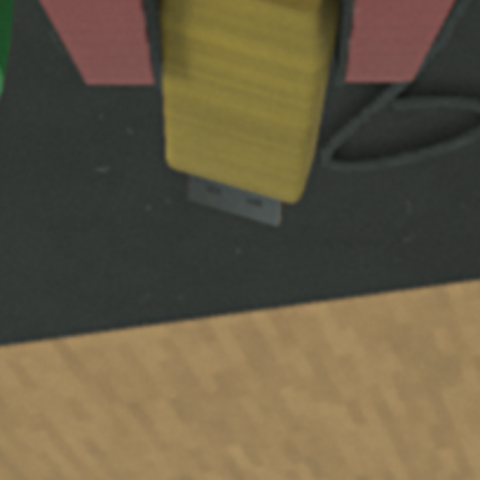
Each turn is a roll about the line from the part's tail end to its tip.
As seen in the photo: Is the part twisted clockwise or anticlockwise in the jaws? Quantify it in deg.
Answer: 17° clockwise

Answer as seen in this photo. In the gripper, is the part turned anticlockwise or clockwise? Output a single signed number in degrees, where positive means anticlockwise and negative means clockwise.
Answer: -17

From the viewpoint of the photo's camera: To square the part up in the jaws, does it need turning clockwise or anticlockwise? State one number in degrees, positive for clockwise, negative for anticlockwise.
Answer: -17
